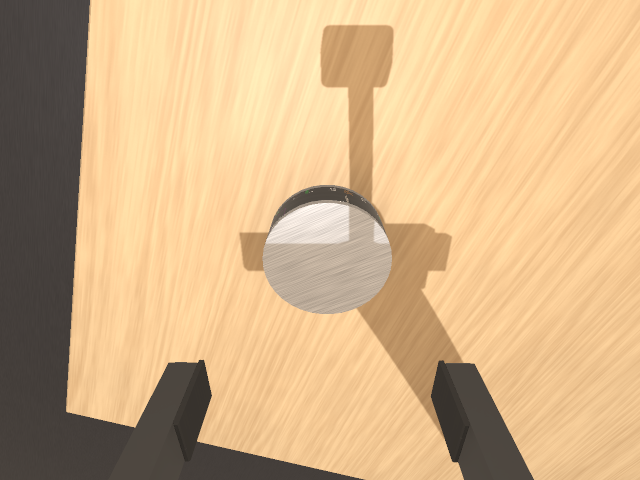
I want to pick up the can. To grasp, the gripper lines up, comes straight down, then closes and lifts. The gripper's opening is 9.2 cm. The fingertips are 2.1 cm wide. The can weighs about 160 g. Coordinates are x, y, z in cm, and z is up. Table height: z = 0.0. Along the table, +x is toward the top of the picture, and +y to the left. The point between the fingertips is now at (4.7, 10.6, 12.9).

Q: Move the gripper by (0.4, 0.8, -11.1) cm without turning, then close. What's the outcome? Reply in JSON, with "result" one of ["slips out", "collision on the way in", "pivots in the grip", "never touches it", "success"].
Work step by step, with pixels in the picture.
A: Open fingertips: (243, 241) and (375, 241)
Their height above the table: 1.8 cm
Way in: a finger hits the can at (383, 239).
Answer: {"result": "collision on the way in"}
